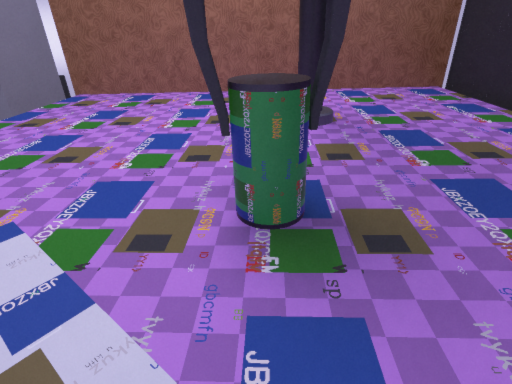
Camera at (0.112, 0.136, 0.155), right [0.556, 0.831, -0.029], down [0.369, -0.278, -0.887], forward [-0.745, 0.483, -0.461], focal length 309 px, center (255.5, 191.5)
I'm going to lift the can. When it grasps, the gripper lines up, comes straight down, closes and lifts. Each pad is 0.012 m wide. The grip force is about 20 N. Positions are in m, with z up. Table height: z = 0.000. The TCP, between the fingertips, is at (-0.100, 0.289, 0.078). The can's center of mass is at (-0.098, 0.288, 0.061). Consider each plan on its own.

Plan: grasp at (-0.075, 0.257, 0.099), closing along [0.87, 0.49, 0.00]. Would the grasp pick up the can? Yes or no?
No

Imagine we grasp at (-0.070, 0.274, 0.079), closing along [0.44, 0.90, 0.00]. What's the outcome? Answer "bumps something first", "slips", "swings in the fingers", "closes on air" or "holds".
slips

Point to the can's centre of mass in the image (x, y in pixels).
(269, 151)
